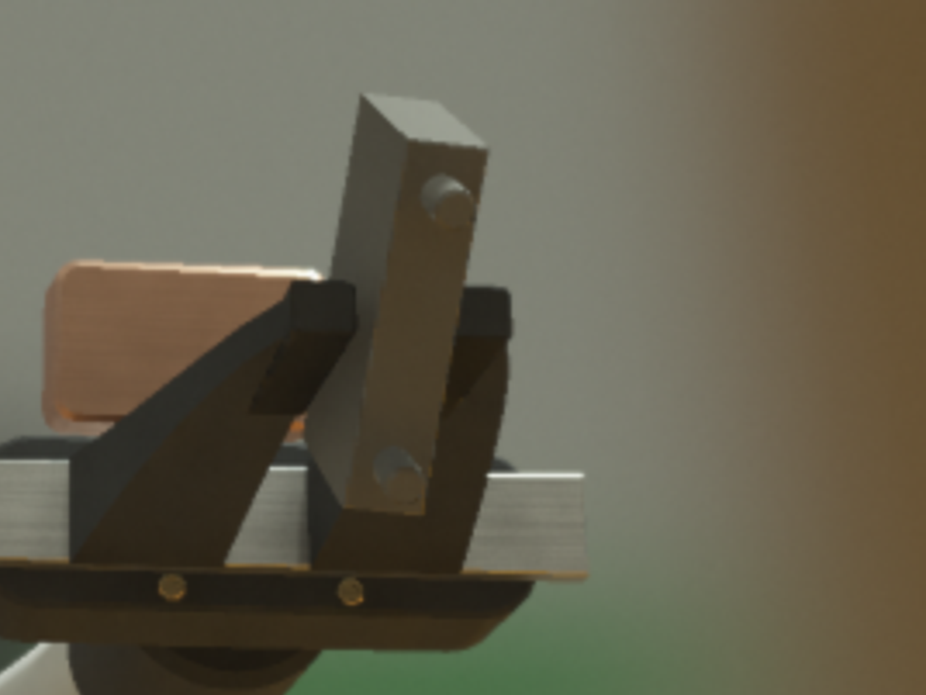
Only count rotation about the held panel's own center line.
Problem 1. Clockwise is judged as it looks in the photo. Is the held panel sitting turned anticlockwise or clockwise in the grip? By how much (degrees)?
clockwise, 4.6 deg
